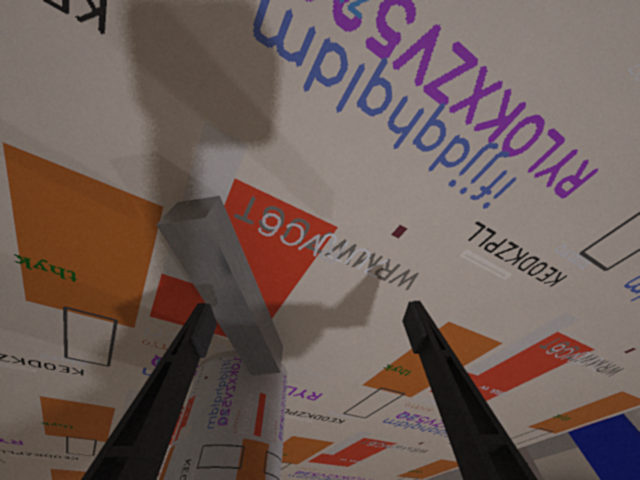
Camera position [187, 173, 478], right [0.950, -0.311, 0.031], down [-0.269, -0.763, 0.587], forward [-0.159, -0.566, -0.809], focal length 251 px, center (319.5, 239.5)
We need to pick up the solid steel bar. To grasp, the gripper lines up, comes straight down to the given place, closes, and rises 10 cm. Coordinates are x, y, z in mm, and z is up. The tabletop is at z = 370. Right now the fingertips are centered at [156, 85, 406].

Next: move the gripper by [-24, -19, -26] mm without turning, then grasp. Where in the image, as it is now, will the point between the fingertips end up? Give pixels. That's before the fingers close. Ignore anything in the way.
[283, 304]

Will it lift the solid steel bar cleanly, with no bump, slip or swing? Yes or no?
Yes
